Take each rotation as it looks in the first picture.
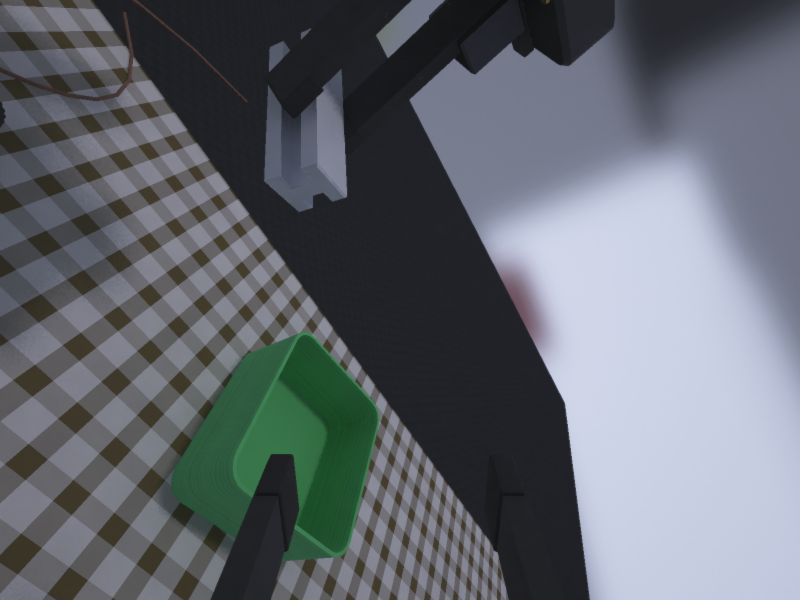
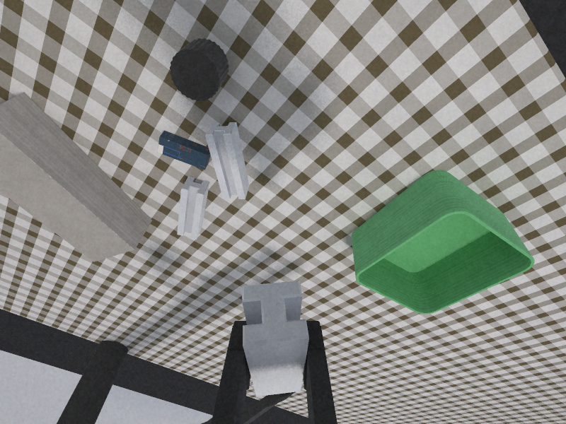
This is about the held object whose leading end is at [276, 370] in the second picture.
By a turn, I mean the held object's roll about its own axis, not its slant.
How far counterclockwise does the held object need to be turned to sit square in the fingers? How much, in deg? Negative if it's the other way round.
+6

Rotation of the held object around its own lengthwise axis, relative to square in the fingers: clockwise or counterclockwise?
clockwise

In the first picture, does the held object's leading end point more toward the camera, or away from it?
toward
